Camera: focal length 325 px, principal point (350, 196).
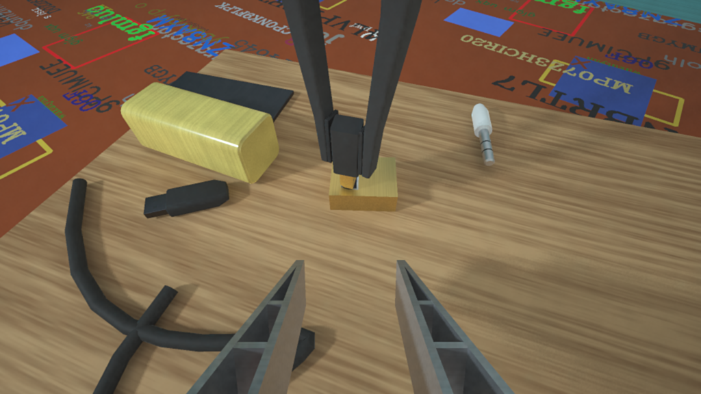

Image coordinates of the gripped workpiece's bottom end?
(347, 182)
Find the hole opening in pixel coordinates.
(349, 182)
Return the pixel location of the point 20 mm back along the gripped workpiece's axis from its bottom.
(347, 158)
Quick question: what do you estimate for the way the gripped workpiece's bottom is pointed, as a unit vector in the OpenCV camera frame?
[0.00, 0.54, 0.84]
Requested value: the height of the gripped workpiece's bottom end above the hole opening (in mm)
2
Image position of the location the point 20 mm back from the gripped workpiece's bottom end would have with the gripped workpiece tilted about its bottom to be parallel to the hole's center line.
(347, 155)
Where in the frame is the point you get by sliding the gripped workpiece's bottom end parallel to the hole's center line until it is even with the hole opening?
(348, 184)
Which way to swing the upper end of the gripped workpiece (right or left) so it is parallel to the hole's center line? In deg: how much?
0°
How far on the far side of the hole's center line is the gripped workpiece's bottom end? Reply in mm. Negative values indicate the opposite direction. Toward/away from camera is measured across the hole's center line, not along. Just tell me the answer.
-1
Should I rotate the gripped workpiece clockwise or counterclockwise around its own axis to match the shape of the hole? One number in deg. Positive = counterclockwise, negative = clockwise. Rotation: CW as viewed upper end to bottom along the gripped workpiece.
11
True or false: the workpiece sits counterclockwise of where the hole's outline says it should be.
False.
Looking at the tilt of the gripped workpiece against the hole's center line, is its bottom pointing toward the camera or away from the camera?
away
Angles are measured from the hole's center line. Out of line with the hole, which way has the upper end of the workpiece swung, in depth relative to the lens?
Toward the lens
